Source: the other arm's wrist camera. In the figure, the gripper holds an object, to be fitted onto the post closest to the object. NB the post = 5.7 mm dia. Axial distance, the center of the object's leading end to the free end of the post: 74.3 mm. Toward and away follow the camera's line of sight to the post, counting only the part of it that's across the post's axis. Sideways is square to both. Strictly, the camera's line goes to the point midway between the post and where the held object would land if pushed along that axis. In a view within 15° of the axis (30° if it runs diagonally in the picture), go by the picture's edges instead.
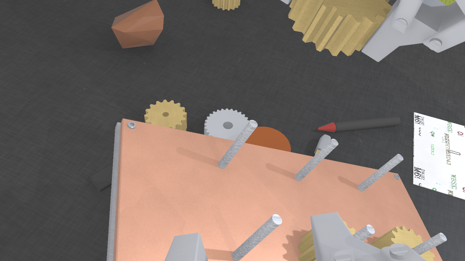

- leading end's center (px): (327, 23)
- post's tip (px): (253, 123)
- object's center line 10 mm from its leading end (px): (338, 7)
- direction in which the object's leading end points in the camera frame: [-0.24, 0.48, 0.84]
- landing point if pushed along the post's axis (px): (251, 124)
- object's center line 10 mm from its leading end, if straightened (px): (341, 5)

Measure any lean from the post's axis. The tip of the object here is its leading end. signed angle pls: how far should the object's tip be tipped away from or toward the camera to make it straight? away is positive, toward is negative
-18°

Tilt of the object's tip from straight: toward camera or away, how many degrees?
Away, 18°

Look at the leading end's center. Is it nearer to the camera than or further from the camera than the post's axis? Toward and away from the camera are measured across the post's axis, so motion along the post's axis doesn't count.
nearer

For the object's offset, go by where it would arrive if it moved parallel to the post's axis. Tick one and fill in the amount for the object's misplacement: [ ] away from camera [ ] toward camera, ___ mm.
Toward camera, 2 mm

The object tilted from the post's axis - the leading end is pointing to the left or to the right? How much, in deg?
right, 4 deg

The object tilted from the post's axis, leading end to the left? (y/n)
no
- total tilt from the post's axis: 19 deg
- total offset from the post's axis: 2 mm
